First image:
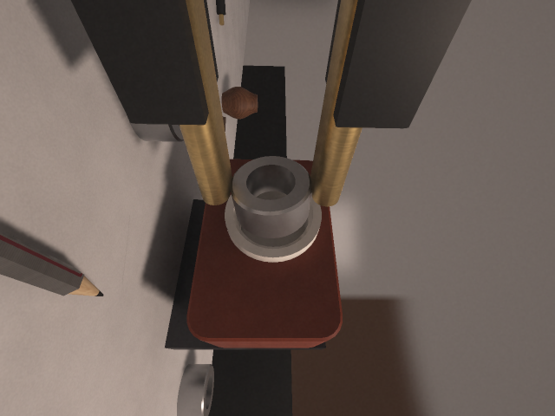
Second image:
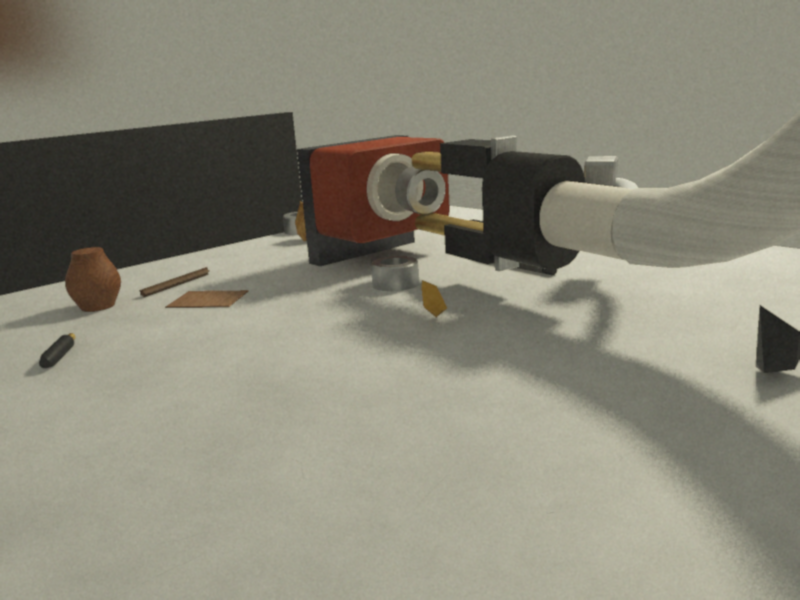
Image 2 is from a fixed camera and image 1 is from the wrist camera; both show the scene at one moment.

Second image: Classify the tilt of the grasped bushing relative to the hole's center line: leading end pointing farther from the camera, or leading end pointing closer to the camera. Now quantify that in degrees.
farther, 7.1°

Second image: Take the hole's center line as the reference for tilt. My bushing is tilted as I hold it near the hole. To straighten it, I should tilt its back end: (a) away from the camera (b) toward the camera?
a

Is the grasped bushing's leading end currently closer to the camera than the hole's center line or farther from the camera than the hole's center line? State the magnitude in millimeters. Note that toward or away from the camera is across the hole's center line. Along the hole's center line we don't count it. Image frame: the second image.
farther, 5.6 mm

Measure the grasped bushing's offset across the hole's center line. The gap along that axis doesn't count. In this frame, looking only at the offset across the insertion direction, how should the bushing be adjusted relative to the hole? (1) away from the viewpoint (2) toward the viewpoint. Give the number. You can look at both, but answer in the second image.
2
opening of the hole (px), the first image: [273, 211]
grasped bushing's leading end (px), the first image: [272, 207]
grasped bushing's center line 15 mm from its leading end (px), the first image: [271, 187]
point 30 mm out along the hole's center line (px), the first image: [273, 180]
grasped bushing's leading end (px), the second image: [414, 188]
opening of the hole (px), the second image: [398, 187]
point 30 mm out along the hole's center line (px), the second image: [421, 190]
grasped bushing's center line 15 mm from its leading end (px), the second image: [424, 191]
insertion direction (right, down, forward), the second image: [-0.64, -0.19, 0.75]
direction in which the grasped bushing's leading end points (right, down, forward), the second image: [-0.53, -0.27, 0.81]
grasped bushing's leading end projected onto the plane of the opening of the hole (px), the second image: [403, 187]
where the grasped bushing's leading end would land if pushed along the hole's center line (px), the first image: [272, 220]

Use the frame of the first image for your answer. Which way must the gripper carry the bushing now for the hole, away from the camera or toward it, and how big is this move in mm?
Away from the camera, 5.7 mm.
